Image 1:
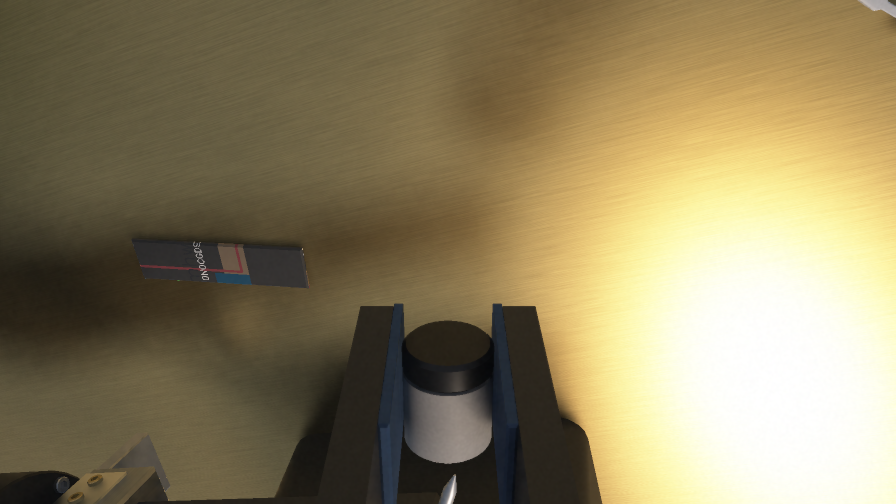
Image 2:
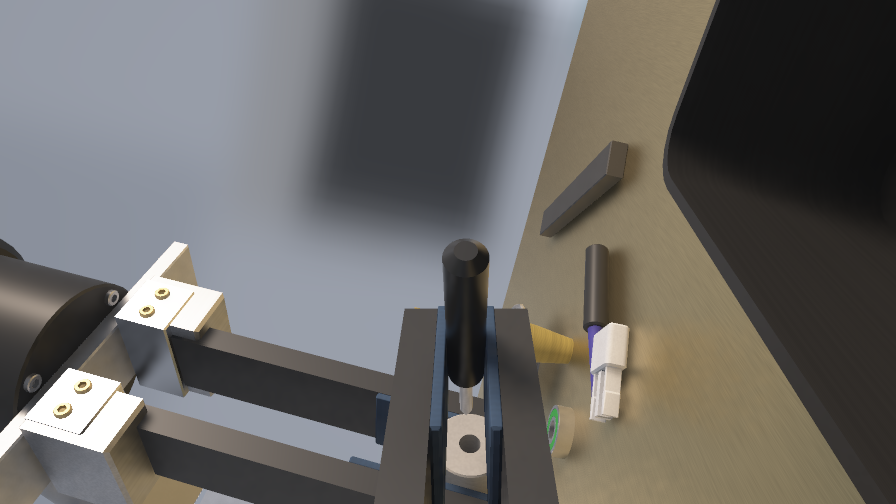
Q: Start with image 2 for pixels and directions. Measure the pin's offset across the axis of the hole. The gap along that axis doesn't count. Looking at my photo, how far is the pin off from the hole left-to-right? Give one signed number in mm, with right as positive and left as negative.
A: -1.7 mm

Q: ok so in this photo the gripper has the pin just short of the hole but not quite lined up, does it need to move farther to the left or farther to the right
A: farther to the right

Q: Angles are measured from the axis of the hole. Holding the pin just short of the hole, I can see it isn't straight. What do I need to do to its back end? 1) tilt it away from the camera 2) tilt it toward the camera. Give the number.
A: 1

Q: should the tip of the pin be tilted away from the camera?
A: no

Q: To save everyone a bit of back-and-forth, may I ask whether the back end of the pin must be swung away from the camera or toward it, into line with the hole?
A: Away

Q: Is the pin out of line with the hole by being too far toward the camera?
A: No

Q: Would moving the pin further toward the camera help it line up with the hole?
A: Yes

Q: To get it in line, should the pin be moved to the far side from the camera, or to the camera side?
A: To the camera side, 1.9 mm.

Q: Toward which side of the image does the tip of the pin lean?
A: Right

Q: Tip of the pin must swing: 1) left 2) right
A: 1
